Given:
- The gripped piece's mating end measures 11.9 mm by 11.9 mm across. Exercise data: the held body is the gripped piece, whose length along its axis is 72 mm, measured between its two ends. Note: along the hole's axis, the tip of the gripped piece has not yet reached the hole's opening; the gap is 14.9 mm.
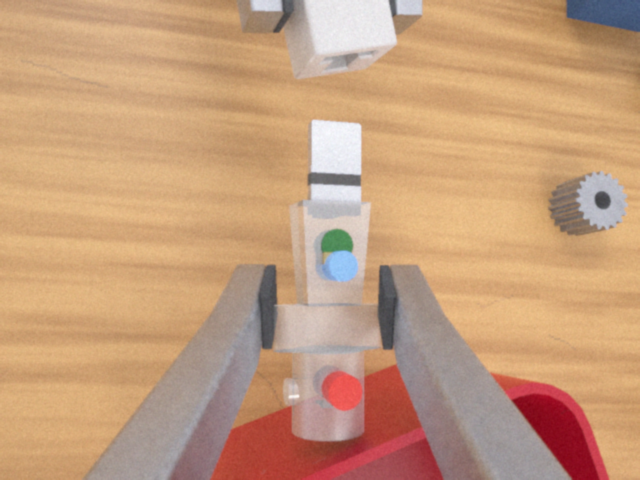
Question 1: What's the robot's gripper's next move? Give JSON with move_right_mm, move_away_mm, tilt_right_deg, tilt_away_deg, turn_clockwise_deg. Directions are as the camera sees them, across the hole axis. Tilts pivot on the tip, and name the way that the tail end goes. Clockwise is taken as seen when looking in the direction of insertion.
{"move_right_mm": 6.9, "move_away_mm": 3.5, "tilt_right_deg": 12, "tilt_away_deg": 8, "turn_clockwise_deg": 0}

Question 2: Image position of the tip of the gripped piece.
(329, 127)

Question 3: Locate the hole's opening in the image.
(343, 62)

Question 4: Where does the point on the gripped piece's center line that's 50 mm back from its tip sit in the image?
(328, 335)

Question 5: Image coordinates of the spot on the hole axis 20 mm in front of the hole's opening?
(361, 143)

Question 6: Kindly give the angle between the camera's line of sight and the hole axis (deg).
77°

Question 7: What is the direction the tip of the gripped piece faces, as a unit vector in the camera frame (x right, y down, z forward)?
[0.00, -1.00, 0.05]

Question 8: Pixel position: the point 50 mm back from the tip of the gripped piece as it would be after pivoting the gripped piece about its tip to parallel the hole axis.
(372, 327)

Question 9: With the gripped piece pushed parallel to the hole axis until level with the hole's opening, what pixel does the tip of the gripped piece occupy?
(315, 65)
